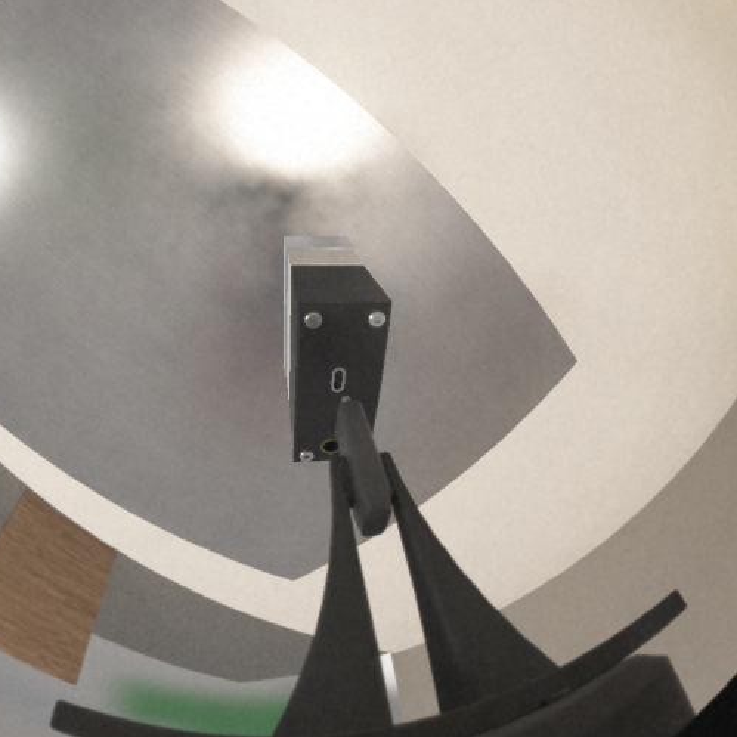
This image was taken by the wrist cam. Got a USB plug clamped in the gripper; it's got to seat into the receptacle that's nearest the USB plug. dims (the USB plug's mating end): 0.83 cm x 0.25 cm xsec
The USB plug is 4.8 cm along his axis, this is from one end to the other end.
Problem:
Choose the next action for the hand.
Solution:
It's lined up and straight, so push it straight in.
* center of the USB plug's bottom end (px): (344, 405)
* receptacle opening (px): (338, 380)
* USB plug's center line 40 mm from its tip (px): (369, 497)
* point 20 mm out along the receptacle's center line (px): (347, 413)
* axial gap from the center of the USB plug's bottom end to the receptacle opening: 15.2 mm
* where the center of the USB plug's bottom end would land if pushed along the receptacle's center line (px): (337, 380)
